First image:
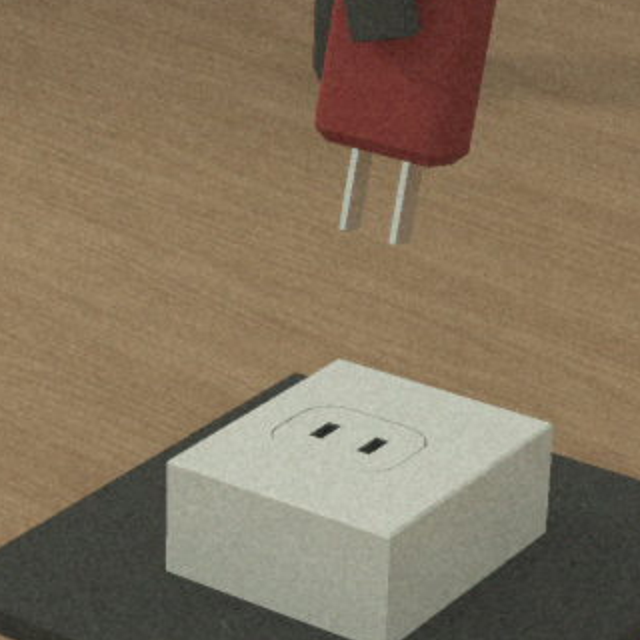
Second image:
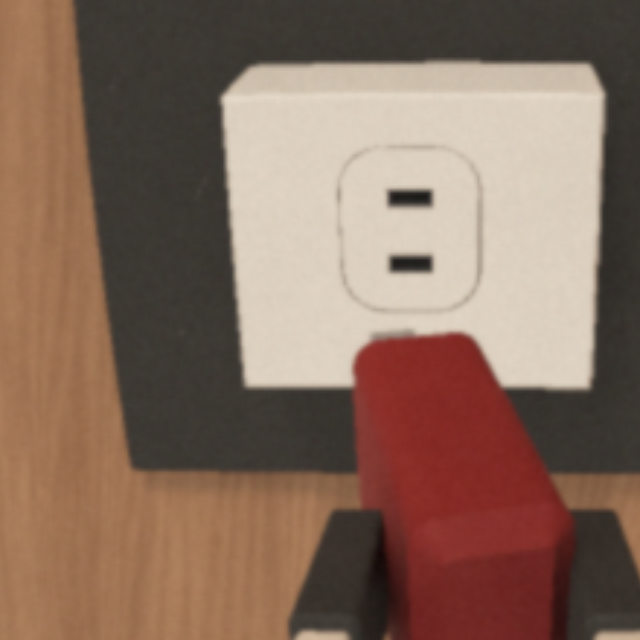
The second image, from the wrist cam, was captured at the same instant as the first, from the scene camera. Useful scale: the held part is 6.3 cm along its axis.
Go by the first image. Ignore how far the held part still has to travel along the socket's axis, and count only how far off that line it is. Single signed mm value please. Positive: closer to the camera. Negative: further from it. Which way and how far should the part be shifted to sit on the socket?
-2.3
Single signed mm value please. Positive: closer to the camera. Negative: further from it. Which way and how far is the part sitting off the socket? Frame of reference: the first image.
2.3
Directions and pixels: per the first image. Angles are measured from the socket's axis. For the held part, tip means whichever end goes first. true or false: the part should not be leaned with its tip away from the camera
false
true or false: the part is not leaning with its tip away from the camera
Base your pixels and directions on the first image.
true
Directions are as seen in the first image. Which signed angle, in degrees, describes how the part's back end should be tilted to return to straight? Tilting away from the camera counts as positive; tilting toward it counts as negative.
-11°
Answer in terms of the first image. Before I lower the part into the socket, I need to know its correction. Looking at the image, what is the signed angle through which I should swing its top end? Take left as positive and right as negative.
7°
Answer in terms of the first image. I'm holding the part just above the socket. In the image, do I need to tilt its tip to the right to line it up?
Yes
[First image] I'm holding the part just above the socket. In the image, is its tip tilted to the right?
No
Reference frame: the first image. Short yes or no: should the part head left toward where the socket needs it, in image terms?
Yes
